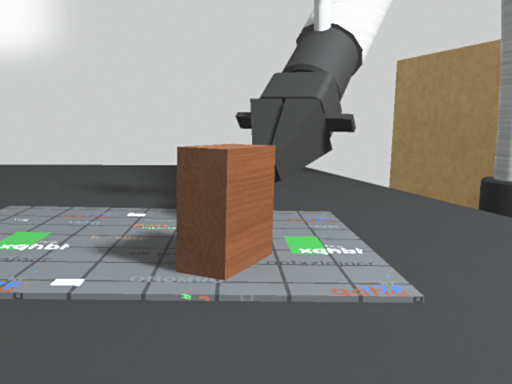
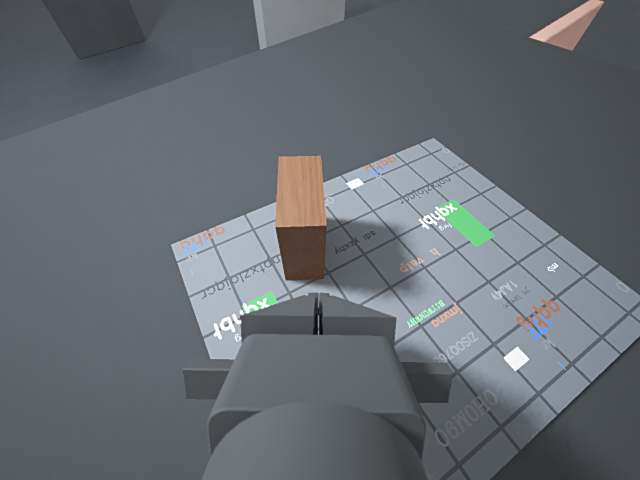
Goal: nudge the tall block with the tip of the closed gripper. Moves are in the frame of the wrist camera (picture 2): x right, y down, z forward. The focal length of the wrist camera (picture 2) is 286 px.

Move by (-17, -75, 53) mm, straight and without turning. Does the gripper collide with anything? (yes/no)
yes

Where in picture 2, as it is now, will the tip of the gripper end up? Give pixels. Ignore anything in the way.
(295, 188)

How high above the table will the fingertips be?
46 mm

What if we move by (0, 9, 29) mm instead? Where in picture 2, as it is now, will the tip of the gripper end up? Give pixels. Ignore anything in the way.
(318, 311)

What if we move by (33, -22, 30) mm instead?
(368, 264)

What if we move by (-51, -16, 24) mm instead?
(238, 274)

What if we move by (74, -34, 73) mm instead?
(410, 244)

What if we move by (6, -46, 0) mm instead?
(329, 224)

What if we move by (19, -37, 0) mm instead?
(354, 241)

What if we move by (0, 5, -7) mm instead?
(318, 322)

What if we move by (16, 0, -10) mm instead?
(348, 313)
